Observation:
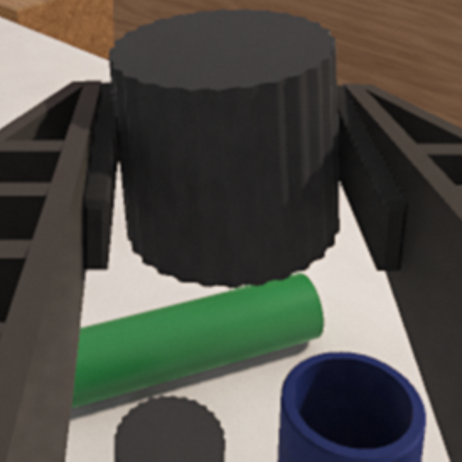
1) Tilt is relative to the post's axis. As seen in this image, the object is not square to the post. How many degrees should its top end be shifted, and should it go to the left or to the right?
5 degrees, to the right
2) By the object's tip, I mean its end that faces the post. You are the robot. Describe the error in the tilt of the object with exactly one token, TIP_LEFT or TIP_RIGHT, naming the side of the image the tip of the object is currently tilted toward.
TIP_RIGHT
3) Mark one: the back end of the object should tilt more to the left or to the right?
right
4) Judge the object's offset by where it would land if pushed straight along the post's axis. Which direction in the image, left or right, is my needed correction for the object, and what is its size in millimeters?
Right, 14 mm
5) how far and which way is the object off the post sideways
14 mm left
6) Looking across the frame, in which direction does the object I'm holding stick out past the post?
To the left.
